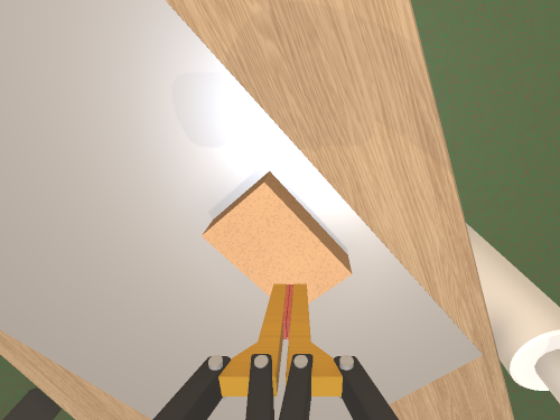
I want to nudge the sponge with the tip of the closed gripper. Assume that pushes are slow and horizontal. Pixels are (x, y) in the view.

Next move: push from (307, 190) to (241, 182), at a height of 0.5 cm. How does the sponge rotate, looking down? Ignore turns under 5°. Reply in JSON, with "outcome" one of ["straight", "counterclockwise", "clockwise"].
{"outcome": "counterclockwise"}
